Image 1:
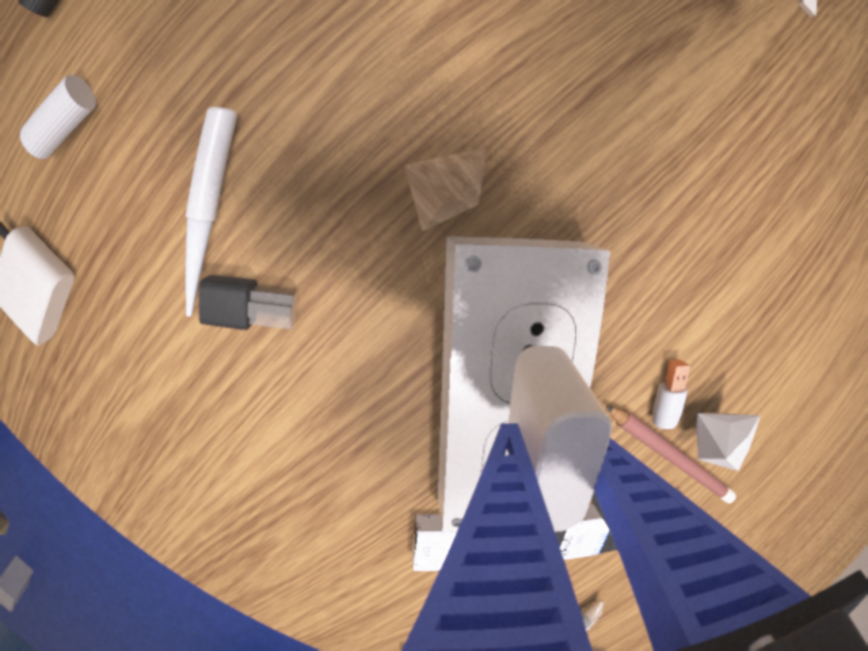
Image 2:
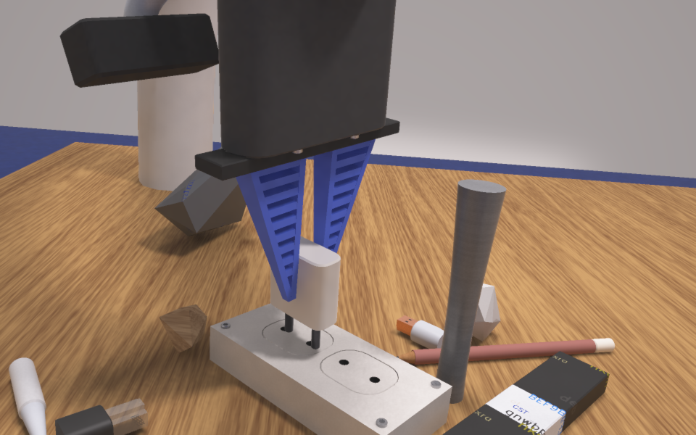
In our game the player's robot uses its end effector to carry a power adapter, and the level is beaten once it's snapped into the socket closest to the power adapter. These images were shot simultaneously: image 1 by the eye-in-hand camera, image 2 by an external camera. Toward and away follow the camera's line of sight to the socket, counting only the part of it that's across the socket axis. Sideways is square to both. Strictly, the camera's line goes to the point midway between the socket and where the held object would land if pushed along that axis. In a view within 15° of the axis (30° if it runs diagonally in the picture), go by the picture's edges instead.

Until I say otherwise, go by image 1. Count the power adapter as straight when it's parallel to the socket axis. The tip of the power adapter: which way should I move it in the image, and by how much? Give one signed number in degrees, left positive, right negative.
6°
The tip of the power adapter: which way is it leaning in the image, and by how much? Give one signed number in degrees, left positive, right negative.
-6°
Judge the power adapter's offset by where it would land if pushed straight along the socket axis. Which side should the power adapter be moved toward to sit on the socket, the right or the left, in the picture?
right
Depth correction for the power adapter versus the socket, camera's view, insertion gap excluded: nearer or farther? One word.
nearer
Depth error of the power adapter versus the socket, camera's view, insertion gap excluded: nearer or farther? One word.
farther
